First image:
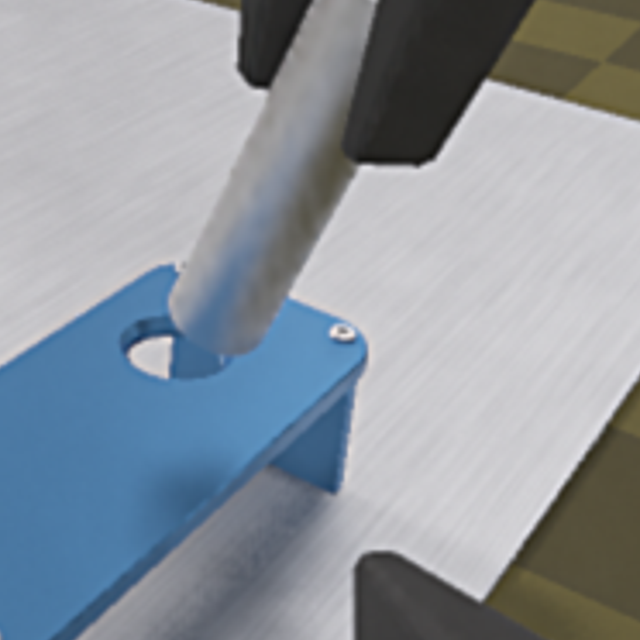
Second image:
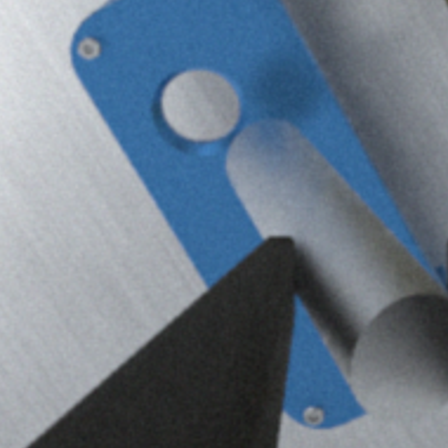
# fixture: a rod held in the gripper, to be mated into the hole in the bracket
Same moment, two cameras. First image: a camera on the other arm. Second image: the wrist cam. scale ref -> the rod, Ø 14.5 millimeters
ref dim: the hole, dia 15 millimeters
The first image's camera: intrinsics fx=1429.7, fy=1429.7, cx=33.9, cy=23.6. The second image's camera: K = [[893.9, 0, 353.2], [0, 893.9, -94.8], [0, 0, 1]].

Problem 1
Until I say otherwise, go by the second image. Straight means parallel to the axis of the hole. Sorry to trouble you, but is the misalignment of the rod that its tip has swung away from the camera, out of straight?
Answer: Yes

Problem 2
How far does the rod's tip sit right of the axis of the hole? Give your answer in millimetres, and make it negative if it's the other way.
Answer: 14.6

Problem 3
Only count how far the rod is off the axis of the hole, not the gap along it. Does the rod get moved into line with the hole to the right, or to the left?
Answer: left

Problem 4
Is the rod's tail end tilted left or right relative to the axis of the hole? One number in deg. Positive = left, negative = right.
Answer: -18

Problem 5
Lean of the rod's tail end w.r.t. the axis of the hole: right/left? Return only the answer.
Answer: Right
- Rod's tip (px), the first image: [217, 315]
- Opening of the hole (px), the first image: [176, 346]
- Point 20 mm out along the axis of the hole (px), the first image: [187, 232]
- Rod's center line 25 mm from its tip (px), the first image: [281, 193]
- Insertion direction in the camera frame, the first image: [-0.04, 0.94, 0.34]
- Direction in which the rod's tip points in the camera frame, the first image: [-0.26, 0.76, 0.59]
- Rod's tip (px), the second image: [267, 159]
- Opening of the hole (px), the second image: [198, 111]
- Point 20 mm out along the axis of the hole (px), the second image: [176, 160]
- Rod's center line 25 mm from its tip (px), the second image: [311, 219]
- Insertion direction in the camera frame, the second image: [0.01, -0.18, 0.98]
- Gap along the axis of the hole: 14.6 mm
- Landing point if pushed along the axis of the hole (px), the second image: [276, 124]
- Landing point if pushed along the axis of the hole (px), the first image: [208, 401]
